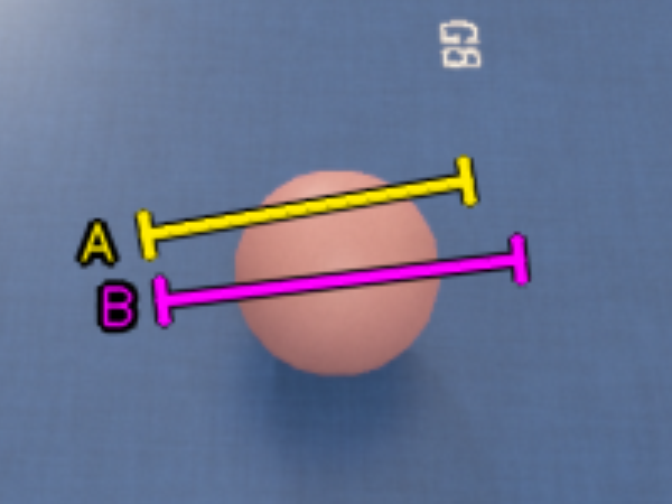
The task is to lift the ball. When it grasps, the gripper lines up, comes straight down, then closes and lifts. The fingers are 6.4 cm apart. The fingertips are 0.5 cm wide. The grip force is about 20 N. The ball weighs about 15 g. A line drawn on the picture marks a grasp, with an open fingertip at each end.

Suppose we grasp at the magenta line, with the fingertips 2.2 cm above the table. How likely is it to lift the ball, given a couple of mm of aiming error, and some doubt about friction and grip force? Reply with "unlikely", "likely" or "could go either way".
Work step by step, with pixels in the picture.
Open fingertips: [162, 301] and [519, 259]
Way in: clear.
The fingers overlap it by 1.5 cm from their tips.
Width at the pads: 3.4 cm
Once gripped, the pads press on it about 15° from head-on.
Weight: about 15 g
Center of mass: [336, 273], 0.4 cm horizontally from the middle of where it's gripped
The pads can hold that.
Answer: likely
